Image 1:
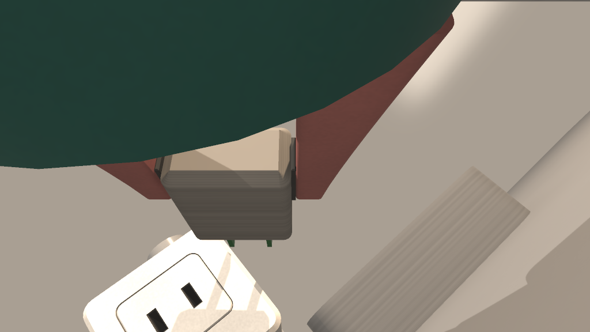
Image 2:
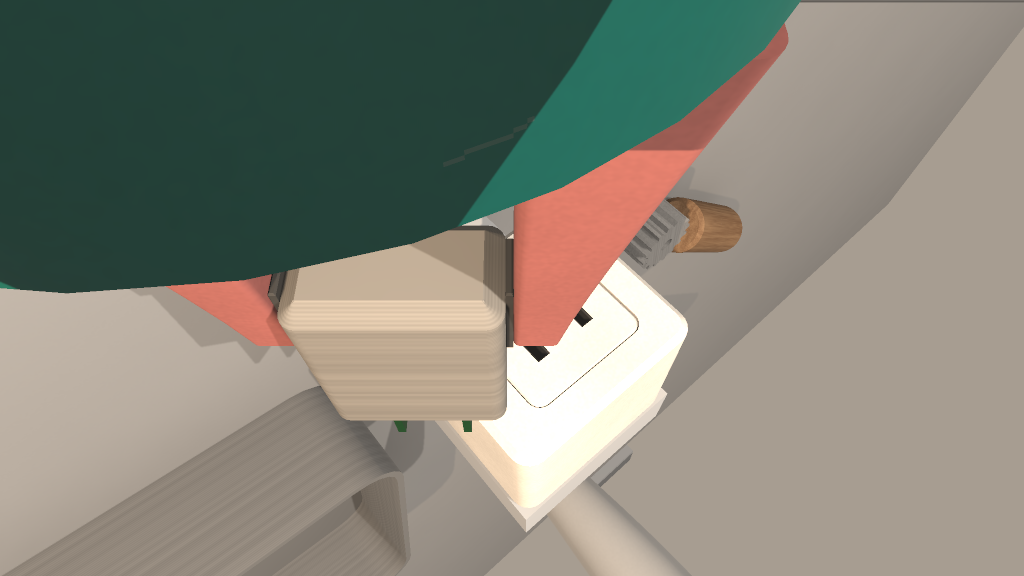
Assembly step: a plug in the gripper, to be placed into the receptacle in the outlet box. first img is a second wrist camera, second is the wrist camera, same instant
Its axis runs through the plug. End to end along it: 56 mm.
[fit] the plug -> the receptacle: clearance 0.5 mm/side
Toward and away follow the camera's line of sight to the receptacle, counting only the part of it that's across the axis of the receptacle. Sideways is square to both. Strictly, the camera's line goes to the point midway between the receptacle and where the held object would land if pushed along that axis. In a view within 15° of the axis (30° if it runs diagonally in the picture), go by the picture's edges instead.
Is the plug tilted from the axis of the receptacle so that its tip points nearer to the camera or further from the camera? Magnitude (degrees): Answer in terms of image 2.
1 degree nearer
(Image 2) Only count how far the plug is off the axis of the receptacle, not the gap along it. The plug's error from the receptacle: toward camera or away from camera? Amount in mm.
Toward camera, 19.4 mm.
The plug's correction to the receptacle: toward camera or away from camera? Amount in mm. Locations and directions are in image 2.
Away from camera, 19.4 mm.
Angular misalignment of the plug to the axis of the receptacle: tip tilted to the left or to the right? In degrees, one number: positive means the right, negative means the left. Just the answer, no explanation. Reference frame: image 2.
-1
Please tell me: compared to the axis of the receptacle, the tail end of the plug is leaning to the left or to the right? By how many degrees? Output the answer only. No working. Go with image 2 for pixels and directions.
1 degree right
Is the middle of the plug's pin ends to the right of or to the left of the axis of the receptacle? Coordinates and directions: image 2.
left
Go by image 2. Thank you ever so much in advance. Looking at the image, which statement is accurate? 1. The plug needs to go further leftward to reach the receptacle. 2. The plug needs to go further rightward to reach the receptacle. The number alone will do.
2
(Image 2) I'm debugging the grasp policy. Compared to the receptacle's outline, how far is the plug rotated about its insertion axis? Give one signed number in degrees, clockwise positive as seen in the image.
40°
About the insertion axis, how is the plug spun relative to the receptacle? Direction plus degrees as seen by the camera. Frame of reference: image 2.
CW 40°
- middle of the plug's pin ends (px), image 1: (251, 238)
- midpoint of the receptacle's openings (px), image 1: (174, 308)
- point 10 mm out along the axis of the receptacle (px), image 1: (166, 301)
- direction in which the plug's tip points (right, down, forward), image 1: [0.00, 0.50, 0.86]
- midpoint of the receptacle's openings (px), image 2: (553, 327)
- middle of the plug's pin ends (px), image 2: (436, 417)
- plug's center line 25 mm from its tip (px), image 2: (421, 365)
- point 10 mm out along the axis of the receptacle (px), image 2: (555, 305)
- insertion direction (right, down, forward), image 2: [0.02, 0.49, 0.87]
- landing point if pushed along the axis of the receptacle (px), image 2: (439, 425)
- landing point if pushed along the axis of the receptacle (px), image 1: (252, 243)
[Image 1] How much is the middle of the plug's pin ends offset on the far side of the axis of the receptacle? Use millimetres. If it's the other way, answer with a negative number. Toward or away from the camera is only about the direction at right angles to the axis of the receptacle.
4.7
